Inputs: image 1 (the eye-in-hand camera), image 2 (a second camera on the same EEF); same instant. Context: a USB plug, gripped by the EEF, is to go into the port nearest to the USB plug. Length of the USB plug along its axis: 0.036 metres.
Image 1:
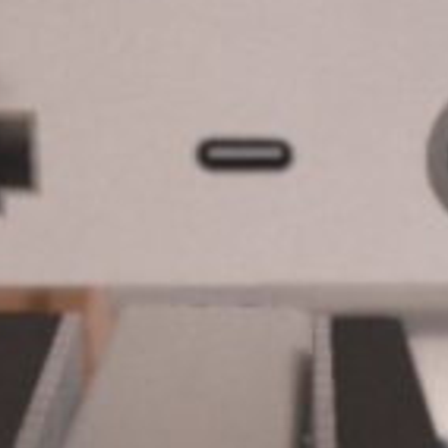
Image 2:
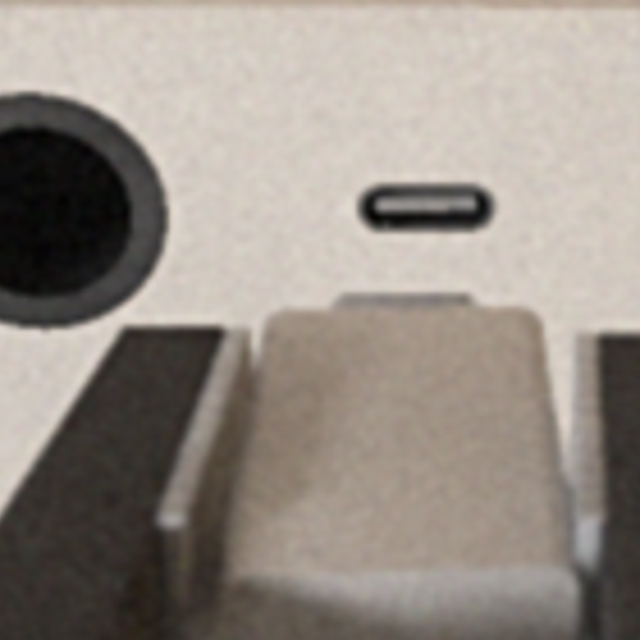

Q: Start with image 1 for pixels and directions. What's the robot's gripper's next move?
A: Tilt the USB plug's rear end 2 degrees to the right, pivoting on its tip. Move the USB plug 0.8 mm to the left and 3.5 mm nearer to the camera. Then slide it straight in.
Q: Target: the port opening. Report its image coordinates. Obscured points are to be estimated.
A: [244, 155]
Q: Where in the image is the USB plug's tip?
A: [228, 305]
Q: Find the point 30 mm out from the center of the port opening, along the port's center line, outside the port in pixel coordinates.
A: [222, 272]
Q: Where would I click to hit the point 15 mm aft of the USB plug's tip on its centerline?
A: [205, 392]
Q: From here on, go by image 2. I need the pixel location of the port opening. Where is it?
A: [426, 208]
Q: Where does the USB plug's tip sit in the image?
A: [405, 311]
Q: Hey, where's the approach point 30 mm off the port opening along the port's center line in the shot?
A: [408, 386]
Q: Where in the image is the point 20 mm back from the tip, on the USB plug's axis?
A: [403, 467]
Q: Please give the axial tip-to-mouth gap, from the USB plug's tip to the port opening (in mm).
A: 27.9
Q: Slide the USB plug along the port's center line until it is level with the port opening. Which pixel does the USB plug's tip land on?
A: [422, 157]
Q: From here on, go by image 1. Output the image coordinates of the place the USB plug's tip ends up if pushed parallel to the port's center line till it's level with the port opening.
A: [247, 191]
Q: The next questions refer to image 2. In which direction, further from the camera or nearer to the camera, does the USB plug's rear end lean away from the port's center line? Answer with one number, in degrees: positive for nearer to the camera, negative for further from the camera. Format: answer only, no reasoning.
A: 1
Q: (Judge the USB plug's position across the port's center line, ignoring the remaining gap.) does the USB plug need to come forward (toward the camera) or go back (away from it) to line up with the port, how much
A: back, 3.6 mm
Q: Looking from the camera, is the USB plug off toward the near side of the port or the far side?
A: Near side
